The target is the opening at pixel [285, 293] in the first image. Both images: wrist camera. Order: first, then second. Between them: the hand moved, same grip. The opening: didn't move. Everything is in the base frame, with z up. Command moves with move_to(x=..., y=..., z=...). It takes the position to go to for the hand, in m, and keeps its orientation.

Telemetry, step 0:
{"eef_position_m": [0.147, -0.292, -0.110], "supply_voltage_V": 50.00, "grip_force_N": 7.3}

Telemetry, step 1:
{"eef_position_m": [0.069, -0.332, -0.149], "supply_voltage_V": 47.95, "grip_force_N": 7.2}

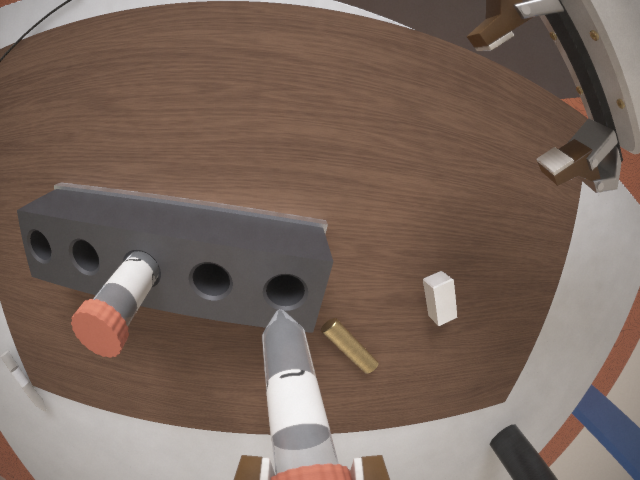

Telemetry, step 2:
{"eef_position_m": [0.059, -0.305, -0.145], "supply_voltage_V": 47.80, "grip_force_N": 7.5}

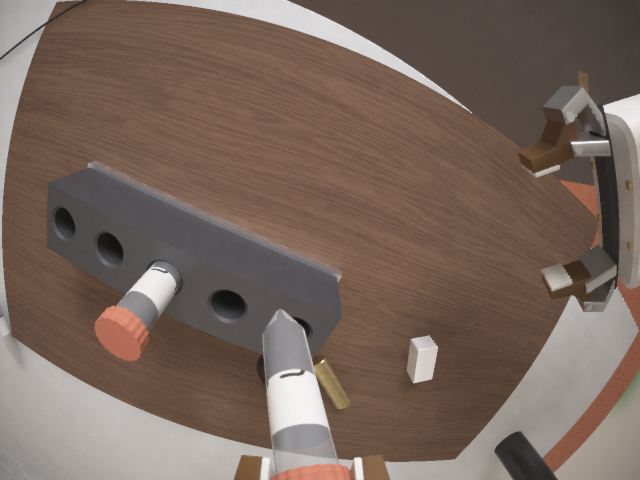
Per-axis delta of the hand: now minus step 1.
[-0.010, 0.027, 0.004]
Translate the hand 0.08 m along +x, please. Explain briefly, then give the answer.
Now at [0.059, -0.305, -0.145]
Move by [0.080, 0.000, 0.000]
x: 0.059 + 0.080 = 0.139
y: -0.305 + 0.000 = -0.305
z: -0.145 + 0.000 = -0.145
So: move_to(x=0.139, y=-0.305, z=-0.145)
